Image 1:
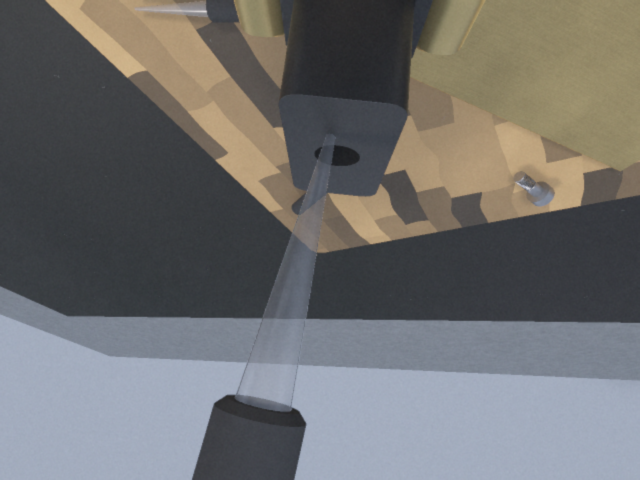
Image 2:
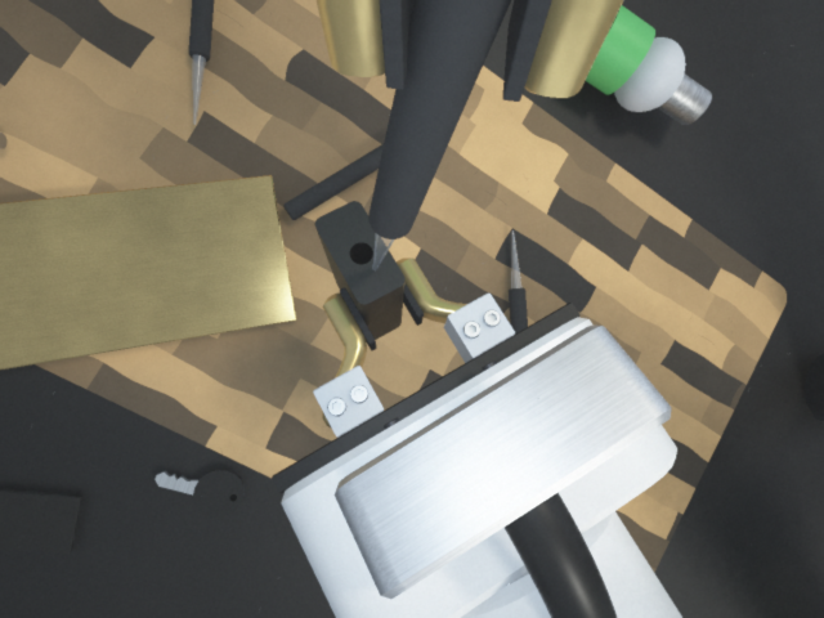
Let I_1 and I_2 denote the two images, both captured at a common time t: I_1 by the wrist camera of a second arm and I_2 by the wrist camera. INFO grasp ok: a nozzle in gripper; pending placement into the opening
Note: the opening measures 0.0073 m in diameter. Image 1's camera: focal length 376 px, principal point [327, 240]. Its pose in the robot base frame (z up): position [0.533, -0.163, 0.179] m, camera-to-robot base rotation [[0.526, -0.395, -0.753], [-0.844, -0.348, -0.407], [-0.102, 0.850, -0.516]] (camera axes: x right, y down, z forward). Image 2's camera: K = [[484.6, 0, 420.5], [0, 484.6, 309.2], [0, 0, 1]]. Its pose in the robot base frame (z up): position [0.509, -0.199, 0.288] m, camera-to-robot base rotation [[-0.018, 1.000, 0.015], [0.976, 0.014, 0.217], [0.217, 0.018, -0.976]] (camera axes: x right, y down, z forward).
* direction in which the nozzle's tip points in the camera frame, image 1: [0.22, -0.93, 0.29]
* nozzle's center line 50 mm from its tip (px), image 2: [399, 192]
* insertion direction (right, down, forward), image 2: [-0.06, 0.25, 0.97]
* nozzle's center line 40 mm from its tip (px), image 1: [253, 441]
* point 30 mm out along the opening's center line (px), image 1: [316, 350]
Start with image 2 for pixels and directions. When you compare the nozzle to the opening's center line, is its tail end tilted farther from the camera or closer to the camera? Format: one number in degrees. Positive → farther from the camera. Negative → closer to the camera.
-1
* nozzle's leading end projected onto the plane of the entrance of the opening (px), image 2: [374, 269]
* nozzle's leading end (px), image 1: [330, 136]
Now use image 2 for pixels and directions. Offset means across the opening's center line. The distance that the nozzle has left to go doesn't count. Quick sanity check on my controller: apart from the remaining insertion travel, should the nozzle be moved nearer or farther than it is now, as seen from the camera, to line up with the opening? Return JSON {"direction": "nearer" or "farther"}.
{"direction": "farther"}
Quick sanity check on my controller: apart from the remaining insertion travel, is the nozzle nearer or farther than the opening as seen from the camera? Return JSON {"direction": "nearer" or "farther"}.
{"direction": "nearer"}
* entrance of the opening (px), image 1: [337, 156]
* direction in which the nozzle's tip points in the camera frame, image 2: [-0.20, 0.24, 0.95]
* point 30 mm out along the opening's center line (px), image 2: [354, 210]
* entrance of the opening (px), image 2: [361, 253]
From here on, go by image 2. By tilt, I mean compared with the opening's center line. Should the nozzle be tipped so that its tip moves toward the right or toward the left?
Its tip should move toward the right.
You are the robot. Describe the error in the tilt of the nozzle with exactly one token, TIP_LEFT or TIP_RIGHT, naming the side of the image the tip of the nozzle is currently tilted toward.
TIP_LEFT
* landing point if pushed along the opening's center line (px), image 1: [331, 134]
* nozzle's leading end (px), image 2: [374, 268]
